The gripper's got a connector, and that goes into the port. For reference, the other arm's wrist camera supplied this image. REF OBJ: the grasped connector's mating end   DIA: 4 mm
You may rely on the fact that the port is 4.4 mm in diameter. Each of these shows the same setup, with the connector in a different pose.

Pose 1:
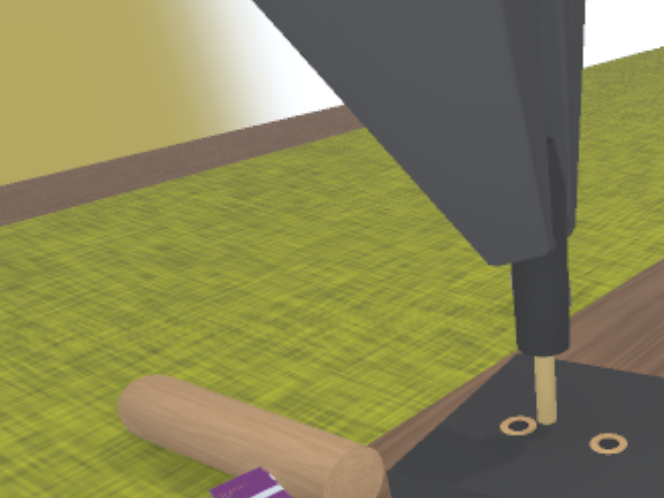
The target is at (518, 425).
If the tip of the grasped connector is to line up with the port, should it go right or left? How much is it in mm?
6.0 mm left
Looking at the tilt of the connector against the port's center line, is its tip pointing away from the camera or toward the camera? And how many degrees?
2° away
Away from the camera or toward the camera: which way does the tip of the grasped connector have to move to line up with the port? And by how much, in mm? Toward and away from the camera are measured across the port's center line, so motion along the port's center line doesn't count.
2.0 mm away
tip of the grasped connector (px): (547, 421)
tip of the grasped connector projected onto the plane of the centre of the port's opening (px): (547, 428)

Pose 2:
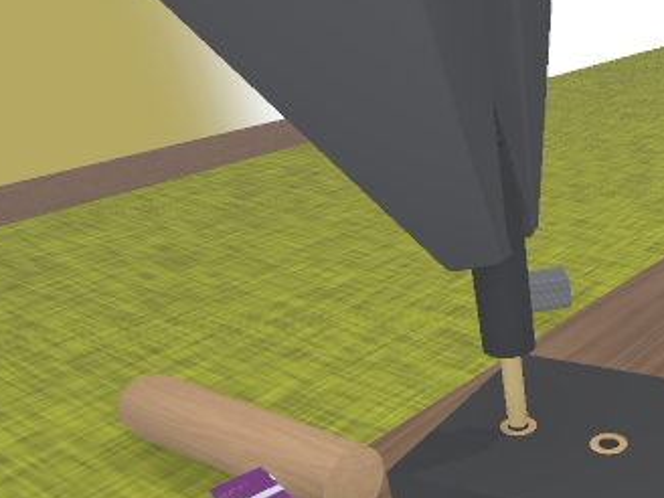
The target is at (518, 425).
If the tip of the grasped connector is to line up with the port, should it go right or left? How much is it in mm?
0.0 mm
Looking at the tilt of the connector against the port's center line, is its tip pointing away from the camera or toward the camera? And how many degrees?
1° toward
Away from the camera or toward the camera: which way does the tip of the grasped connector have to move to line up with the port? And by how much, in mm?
0.0 mm
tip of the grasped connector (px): (518, 425)
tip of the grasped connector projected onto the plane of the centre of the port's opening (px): (518, 425)

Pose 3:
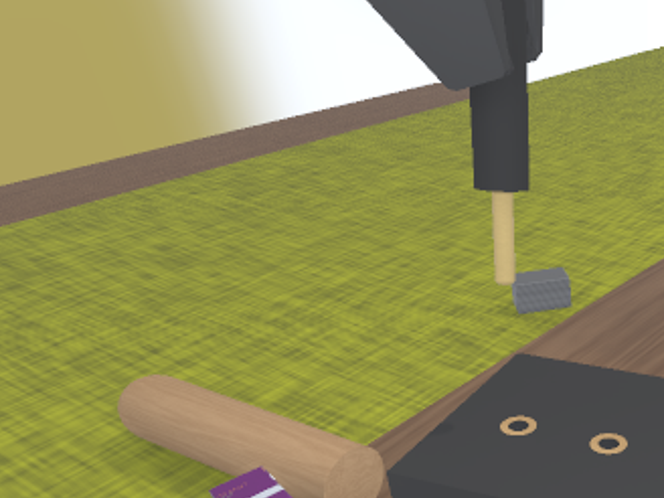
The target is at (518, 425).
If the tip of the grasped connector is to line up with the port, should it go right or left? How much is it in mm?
0.3 mm right
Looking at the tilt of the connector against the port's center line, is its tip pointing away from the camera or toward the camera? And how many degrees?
8° toward
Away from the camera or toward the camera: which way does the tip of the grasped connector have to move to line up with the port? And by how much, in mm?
8.3 mm toward
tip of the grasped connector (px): (505, 283)
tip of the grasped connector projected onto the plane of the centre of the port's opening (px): (515, 406)

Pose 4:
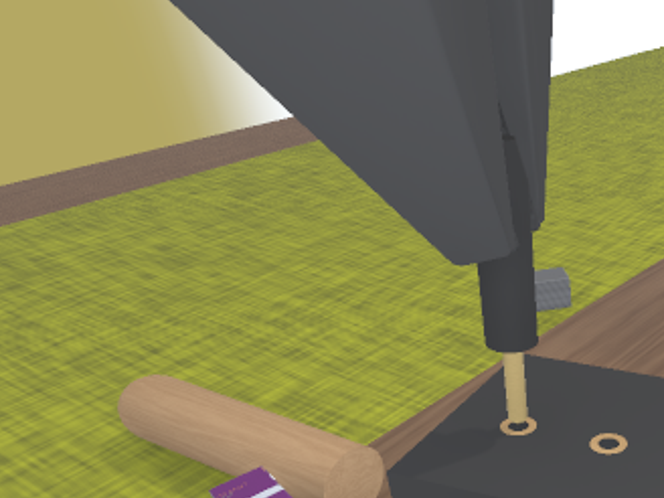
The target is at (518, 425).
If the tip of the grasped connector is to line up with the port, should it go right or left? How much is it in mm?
0.0 mm
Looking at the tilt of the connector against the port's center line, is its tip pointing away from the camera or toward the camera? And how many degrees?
0°
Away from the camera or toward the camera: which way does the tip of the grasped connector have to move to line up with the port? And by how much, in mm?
0.0 mm
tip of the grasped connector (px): (518, 420)
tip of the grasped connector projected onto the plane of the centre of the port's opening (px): (518, 425)

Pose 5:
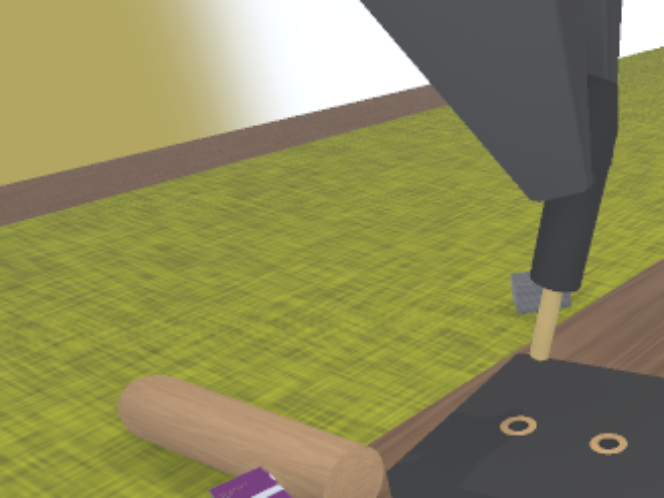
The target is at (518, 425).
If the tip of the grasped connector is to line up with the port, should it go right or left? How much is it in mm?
5.2 mm left
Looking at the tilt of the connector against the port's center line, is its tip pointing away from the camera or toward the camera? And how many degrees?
4° away
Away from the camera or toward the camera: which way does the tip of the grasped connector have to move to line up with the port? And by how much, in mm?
8.4 mm toward
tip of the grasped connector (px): (538, 357)
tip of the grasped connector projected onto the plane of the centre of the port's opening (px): (541, 404)

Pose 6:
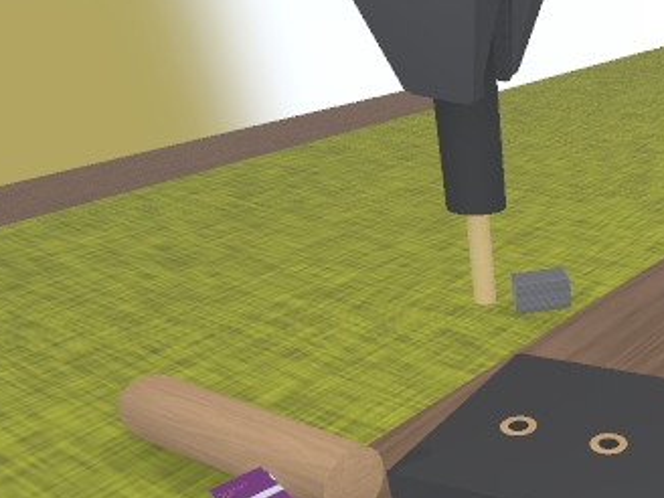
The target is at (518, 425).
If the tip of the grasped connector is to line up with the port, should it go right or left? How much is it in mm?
4.2 mm right
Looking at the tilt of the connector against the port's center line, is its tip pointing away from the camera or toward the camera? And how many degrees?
1° away
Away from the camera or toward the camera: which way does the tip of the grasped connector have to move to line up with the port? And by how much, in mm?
0.1 mm away
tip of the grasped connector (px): (485, 303)
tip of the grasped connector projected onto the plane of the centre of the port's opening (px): (498, 427)

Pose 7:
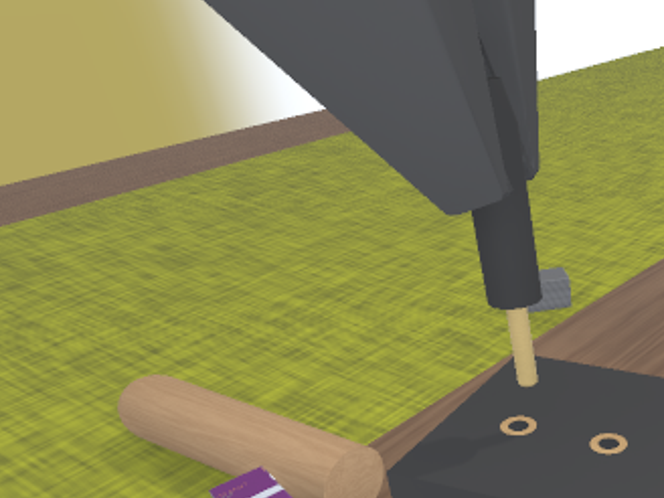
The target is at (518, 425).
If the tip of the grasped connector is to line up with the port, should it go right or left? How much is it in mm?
2.6 mm left
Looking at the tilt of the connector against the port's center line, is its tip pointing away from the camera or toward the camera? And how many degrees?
2° toward
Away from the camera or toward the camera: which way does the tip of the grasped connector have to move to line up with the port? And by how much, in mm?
1.2 mm away
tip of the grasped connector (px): (528, 384)
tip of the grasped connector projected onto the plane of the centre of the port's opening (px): (531, 427)
